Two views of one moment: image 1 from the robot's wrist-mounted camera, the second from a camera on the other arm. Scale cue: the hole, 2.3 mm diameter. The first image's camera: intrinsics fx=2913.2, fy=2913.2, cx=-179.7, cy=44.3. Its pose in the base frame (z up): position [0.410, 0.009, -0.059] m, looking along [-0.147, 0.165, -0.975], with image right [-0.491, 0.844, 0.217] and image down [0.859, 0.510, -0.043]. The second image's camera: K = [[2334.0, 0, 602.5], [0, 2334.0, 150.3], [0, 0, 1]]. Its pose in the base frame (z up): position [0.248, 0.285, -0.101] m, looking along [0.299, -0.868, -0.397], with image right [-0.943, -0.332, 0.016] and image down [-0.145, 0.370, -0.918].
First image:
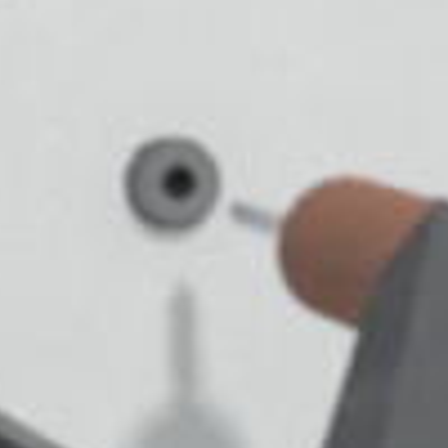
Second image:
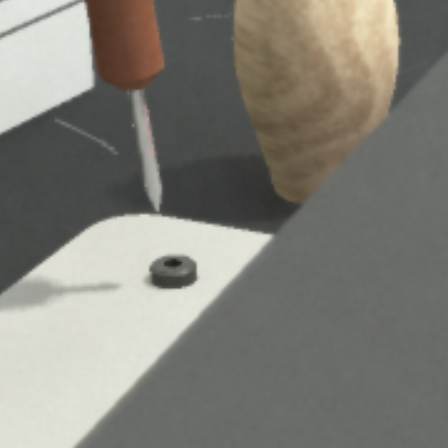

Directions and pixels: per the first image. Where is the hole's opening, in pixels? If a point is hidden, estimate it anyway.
(179, 182)
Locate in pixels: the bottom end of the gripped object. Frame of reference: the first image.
(230, 207)
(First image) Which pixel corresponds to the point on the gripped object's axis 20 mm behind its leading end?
(357, 252)
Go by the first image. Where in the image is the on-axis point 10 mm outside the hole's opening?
(238, 183)
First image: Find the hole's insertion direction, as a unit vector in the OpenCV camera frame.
[-0.22, 0.04, 0.98]
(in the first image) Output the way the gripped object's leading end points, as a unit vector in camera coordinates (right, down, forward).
[-0.19, -0.06, 0.98]
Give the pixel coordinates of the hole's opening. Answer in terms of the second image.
(173, 263)
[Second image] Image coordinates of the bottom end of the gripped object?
(157, 211)
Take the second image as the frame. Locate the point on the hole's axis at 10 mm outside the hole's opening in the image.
(168, 188)
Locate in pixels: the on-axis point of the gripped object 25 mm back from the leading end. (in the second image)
(121, 16)
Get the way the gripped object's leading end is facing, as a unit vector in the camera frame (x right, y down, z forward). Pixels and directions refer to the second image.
[0.09, 0.92, 0.39]
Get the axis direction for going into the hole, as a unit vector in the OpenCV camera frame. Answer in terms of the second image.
[-0.02, 0.92, 0.40]
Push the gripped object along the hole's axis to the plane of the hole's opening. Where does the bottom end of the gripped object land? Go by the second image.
(161, 265)
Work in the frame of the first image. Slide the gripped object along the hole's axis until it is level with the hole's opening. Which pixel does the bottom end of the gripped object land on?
(187, 205)
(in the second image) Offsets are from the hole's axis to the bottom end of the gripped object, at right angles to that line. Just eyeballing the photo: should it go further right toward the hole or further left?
It should go further right.
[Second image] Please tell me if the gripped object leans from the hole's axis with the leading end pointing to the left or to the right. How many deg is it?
Right, 6 degrees
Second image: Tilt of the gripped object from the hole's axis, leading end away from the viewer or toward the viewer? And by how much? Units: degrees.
Toward, 2 degrees
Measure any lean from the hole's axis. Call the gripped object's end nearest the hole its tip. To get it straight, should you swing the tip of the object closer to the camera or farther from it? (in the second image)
farther
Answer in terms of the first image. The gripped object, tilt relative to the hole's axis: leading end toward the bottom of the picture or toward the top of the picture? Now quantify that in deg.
Up, 6 degrees
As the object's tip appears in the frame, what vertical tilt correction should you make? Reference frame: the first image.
Tip tilted down
